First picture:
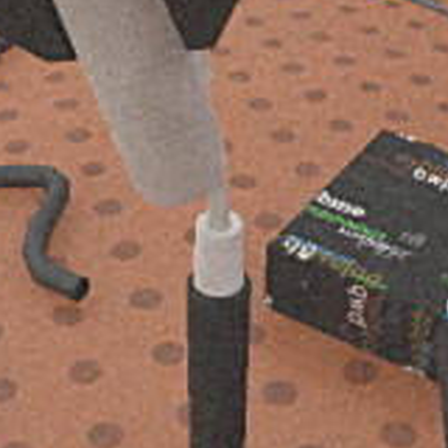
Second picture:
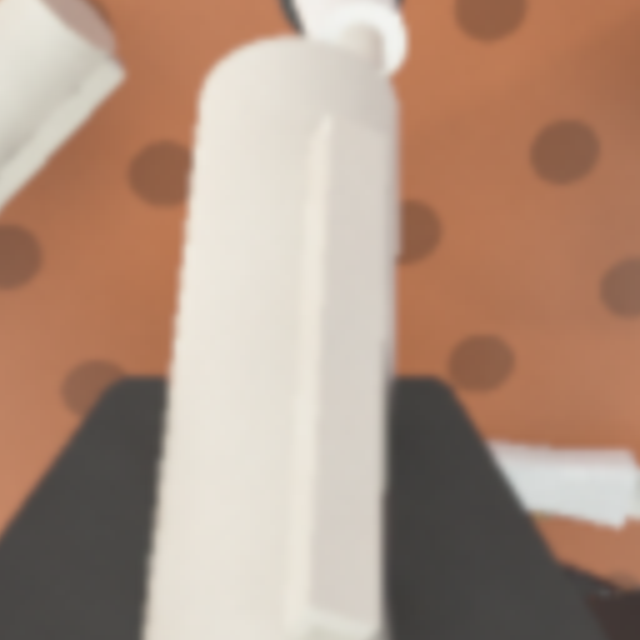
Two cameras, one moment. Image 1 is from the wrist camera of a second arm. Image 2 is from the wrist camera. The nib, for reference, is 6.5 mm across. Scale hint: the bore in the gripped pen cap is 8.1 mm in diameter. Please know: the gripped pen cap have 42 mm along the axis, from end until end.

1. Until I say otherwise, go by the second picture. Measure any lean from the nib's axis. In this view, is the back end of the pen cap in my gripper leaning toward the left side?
Yes

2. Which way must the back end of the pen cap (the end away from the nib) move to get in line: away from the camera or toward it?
Toward it

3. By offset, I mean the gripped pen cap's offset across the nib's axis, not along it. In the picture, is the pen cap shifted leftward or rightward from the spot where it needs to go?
It's shifted leftward.
